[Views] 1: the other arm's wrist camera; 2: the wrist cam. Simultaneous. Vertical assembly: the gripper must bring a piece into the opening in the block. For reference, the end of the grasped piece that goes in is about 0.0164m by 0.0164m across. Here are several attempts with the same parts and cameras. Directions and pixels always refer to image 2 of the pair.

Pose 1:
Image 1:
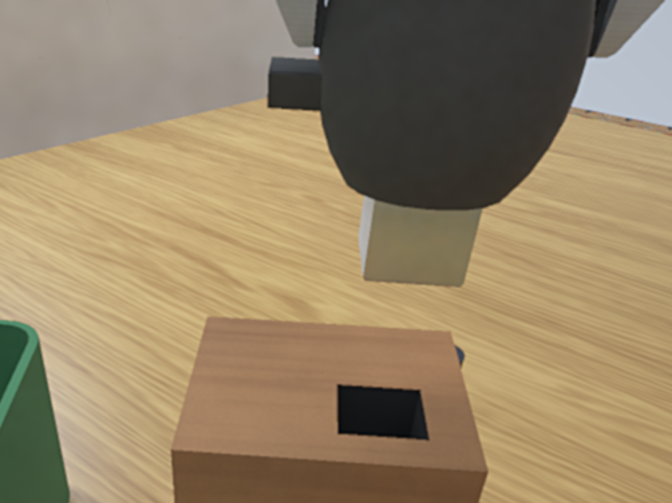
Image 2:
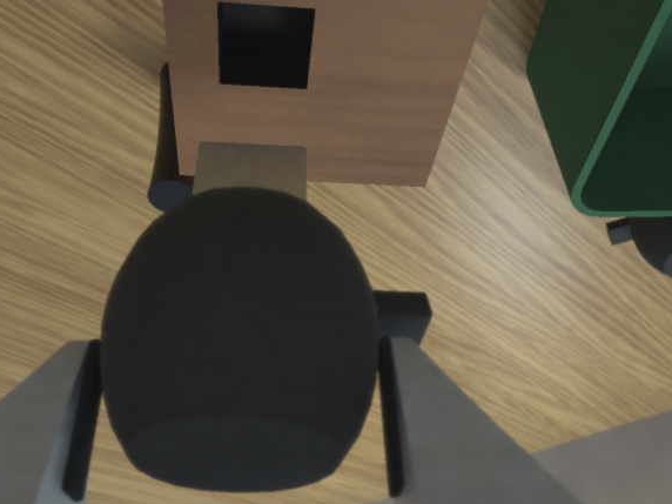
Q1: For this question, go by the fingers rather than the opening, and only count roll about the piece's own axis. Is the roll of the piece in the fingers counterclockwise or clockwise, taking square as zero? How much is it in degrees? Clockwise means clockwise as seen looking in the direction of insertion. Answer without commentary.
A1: 3.7 degrees clockwise
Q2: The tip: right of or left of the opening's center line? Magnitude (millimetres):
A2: 1 mm left
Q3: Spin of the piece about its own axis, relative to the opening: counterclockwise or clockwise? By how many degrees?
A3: 0.7 degrees counterclockwise

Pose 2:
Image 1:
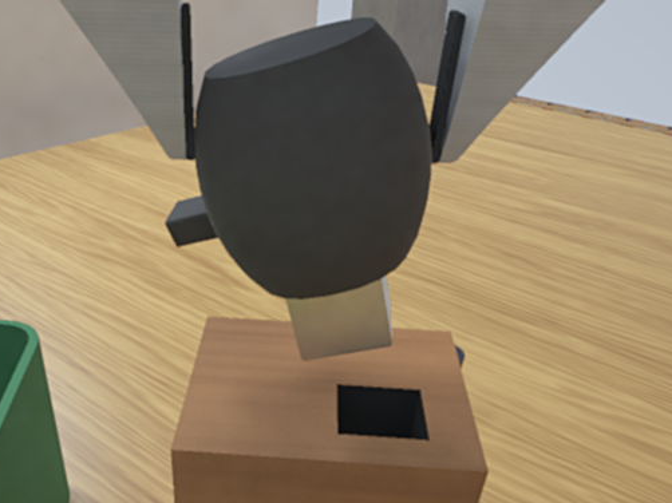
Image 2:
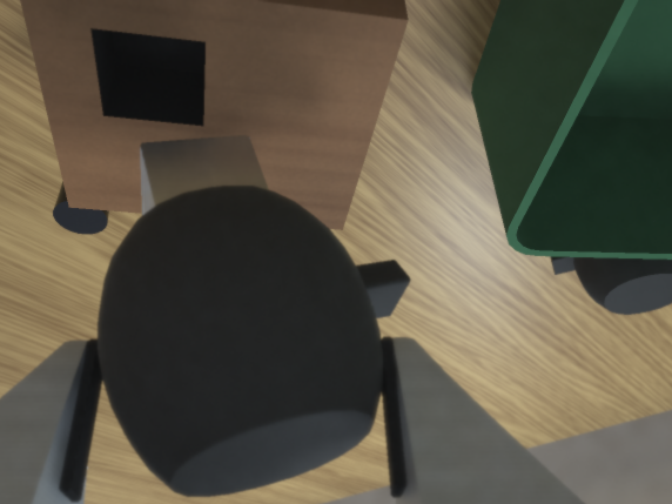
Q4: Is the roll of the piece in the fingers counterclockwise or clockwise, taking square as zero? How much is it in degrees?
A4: 10.9 degrees clockwise
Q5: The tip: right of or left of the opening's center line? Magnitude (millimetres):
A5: 8 mm right
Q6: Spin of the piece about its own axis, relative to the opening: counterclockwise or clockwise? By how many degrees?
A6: 2.6 degrees clockwise
